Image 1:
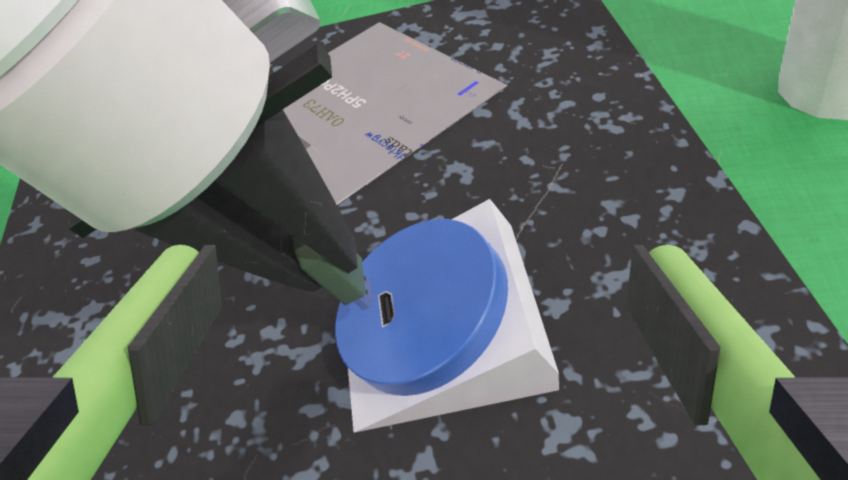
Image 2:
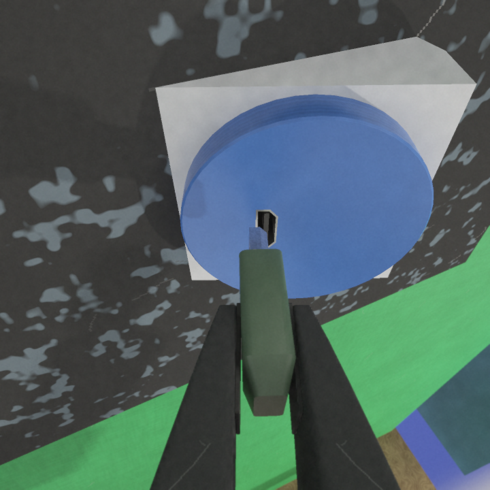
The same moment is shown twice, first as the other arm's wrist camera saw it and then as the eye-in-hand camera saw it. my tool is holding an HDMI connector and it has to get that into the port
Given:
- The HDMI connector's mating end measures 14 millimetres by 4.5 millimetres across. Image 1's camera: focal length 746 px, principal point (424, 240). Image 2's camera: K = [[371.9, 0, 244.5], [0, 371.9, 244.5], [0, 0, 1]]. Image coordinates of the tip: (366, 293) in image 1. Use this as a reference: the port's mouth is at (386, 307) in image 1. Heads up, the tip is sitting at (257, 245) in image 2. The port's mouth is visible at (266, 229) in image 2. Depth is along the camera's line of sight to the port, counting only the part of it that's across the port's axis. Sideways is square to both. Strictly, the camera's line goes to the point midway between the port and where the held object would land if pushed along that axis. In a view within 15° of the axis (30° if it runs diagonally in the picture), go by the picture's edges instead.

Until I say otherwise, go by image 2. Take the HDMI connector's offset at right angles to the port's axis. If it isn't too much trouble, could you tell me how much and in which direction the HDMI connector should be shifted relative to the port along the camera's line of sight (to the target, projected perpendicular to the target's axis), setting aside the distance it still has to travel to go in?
3.2 mm away from the camera

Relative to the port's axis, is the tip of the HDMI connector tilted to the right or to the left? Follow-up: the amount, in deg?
1° left
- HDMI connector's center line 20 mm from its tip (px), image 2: (262, 311)
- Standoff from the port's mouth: 8.4 mm
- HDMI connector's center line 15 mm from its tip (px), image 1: (344, 272)
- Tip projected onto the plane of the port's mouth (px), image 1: (379, 304)
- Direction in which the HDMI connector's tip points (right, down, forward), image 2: [-0.04, -0.75, 0.66]

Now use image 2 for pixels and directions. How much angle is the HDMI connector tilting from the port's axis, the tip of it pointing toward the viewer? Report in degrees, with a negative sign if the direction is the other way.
1
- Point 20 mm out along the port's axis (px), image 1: (355, 280)
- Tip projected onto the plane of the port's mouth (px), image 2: (256, 222)
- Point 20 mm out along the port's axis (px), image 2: (270, 288)

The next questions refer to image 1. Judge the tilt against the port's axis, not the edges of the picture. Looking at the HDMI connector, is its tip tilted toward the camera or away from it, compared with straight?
away

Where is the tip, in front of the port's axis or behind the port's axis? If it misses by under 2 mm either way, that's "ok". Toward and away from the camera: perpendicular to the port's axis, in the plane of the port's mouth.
Behind

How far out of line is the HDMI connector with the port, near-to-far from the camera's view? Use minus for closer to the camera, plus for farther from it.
+4.1 mm
